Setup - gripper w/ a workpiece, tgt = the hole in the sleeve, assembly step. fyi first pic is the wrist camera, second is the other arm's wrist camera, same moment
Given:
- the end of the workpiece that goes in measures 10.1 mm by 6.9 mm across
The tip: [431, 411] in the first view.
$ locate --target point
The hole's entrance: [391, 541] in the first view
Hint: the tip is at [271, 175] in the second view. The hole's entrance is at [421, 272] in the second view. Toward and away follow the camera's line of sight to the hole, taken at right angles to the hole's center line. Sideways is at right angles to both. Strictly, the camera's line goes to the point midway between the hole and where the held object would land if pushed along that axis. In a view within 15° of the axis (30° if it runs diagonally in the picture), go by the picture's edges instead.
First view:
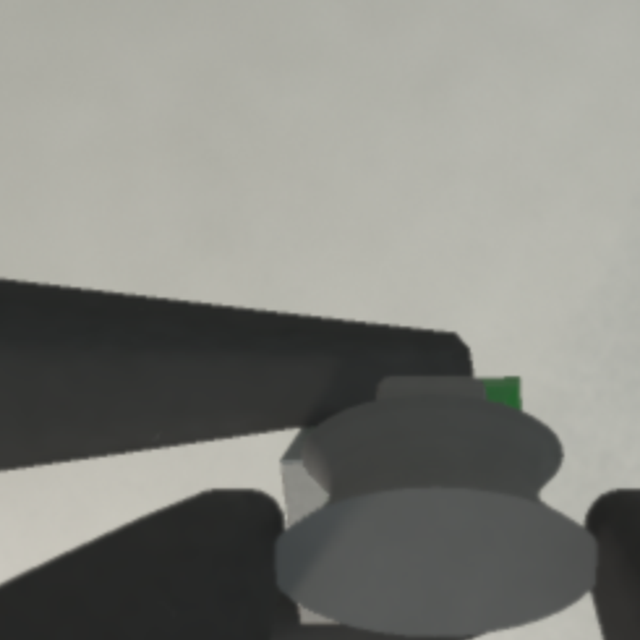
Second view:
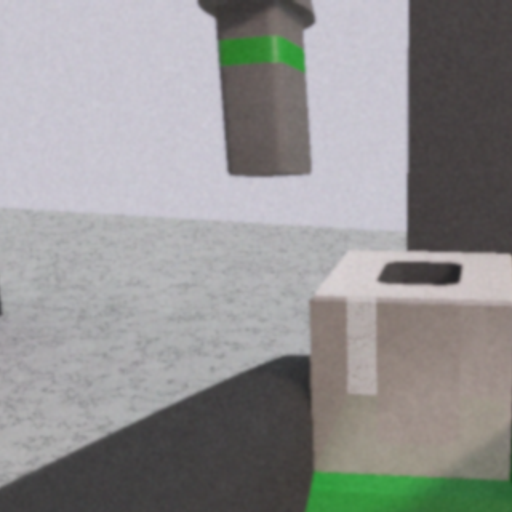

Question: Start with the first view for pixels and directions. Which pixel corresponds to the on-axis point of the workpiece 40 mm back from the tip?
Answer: [435, 542]
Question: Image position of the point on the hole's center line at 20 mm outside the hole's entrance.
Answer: [359, 623]
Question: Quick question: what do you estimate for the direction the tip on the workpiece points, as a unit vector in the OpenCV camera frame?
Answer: [0.01, -0.33, 0.94]
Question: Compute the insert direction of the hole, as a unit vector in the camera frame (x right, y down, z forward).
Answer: [0.15, -0.40, 0.91]
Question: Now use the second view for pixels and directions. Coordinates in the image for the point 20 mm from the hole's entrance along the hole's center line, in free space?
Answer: [423, 63]
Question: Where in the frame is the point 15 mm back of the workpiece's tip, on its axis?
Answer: [261, 27]
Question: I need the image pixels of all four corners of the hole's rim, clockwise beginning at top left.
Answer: [386, 260], [463, 262], [460, 286], [373, 284]
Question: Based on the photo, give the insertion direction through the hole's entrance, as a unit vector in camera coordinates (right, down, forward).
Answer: [-0.01, 0.95, 0.32]
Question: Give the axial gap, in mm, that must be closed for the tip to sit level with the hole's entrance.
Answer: 8.7 mm
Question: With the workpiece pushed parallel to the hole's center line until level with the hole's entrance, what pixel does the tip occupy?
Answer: [274, 255]
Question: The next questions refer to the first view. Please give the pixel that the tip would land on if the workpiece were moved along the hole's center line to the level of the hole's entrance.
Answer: [442, 385]
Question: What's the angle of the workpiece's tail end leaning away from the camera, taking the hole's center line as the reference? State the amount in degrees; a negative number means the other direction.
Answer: -6.9
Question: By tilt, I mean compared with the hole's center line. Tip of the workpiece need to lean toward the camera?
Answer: Yes
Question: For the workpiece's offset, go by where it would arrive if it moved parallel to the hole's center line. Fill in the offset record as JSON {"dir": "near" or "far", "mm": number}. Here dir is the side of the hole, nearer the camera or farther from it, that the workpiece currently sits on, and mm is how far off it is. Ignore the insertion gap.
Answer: {"dir": "near", "mm": 17.9}
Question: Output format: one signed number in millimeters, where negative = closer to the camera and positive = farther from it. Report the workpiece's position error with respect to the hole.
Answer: -17.9
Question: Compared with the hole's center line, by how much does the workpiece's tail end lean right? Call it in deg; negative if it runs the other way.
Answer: 5.6
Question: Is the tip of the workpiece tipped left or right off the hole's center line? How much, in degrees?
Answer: left, 5.6°
